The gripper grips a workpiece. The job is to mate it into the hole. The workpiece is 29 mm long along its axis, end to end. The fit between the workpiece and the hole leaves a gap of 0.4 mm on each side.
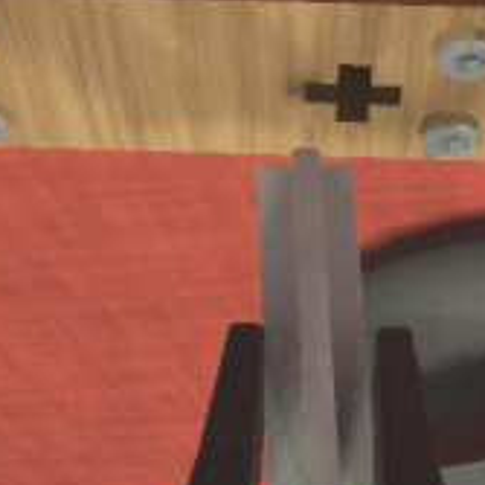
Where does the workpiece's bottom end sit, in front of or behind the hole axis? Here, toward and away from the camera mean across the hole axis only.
in front
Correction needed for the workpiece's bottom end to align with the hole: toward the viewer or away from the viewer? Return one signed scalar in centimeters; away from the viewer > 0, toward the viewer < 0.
0.1
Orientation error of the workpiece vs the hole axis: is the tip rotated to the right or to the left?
left
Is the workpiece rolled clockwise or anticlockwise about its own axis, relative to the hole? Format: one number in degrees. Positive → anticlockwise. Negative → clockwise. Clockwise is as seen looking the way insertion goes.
0
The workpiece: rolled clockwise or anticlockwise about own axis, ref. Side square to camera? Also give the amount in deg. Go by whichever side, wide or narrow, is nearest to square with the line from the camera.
clockwise, 2°
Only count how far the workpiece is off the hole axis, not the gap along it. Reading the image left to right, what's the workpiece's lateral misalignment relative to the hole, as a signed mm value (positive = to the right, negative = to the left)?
-4 mm
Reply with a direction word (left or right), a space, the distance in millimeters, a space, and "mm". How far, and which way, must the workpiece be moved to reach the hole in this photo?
right 4 mm
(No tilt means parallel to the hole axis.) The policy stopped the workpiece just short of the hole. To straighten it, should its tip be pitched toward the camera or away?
Its tip should be pitched away from the camera.
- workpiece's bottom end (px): (304, 166)
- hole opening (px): (353, 94)
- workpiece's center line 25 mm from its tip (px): (320, 455)
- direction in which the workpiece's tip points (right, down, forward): [-0.06, -0.88, 0.47]
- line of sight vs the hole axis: 53°
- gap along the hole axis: 0.9 cm
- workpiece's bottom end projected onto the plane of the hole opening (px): (307, 85)
